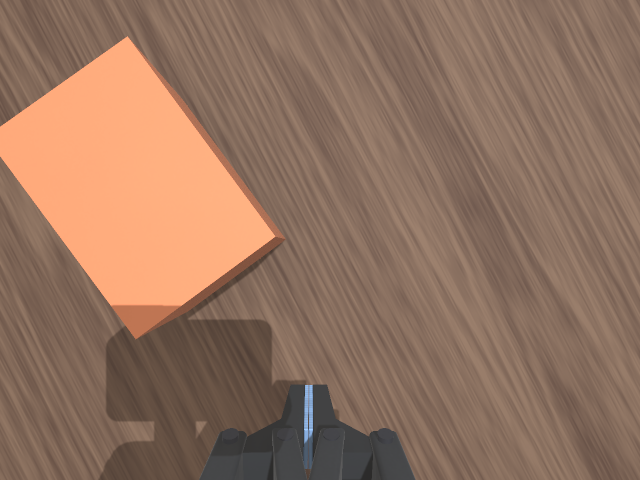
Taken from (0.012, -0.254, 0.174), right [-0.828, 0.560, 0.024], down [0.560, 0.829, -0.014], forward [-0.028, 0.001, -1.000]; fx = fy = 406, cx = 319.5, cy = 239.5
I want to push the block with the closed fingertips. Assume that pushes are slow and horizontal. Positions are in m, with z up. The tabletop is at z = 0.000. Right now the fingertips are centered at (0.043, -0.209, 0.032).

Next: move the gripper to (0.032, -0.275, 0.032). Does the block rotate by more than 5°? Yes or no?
Yes

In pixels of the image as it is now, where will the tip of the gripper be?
(227, 228)

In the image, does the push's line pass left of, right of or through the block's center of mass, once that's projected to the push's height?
Right of it

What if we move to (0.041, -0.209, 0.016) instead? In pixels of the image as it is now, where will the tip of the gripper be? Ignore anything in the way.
(312, 384)
